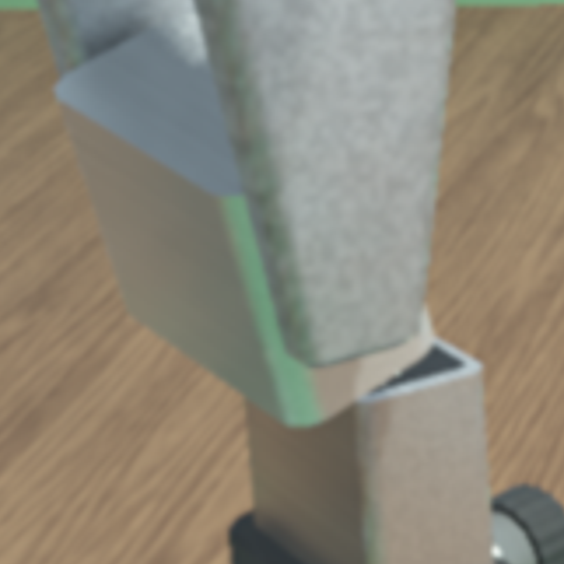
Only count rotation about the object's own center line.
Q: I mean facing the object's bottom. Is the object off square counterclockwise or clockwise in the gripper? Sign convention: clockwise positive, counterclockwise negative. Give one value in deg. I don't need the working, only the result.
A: 6
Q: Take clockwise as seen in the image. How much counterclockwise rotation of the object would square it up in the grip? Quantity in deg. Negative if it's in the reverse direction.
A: -6
